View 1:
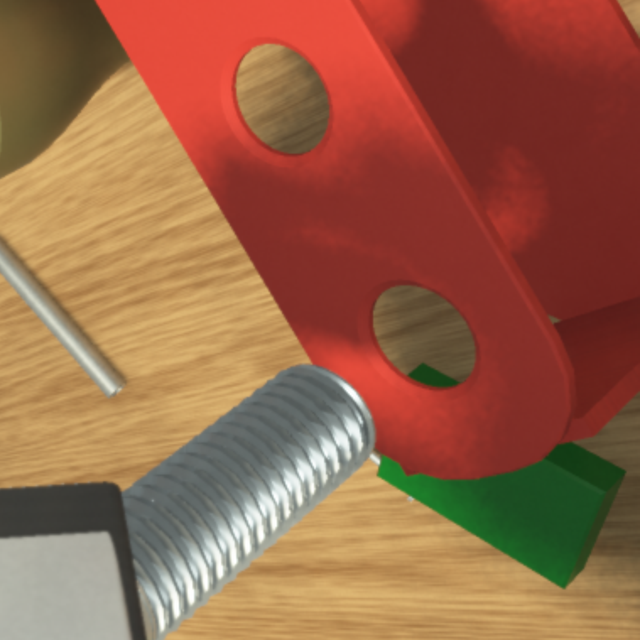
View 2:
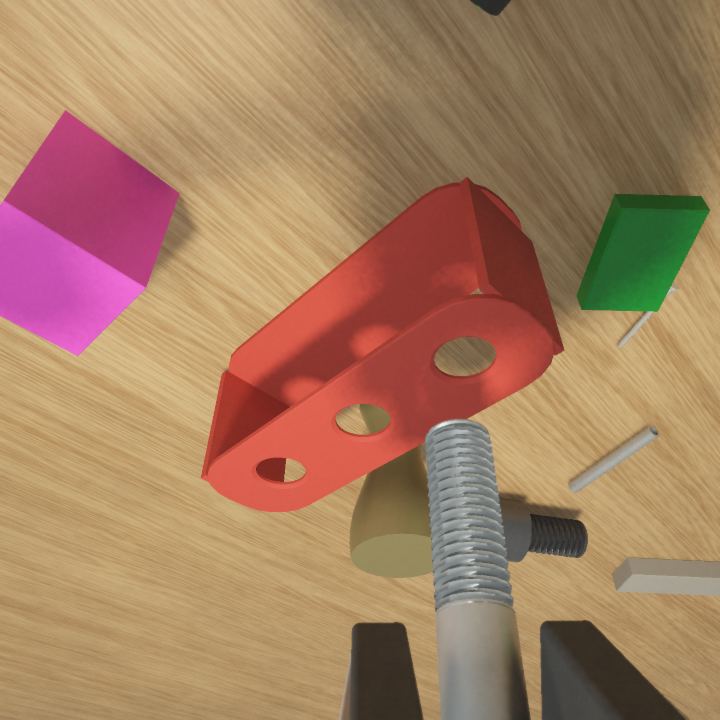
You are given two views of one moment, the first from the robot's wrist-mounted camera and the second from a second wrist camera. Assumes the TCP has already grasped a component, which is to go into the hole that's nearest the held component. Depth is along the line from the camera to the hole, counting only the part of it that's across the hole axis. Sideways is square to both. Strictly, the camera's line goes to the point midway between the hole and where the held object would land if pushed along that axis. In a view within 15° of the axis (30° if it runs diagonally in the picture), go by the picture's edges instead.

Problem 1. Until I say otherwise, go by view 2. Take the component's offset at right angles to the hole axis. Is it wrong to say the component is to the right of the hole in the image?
Yes

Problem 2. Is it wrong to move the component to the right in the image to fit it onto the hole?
No

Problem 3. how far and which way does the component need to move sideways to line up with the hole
4.6 mm right

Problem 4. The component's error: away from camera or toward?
Toward the camera.

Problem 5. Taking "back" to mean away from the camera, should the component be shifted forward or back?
back

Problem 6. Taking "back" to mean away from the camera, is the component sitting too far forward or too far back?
too far forward
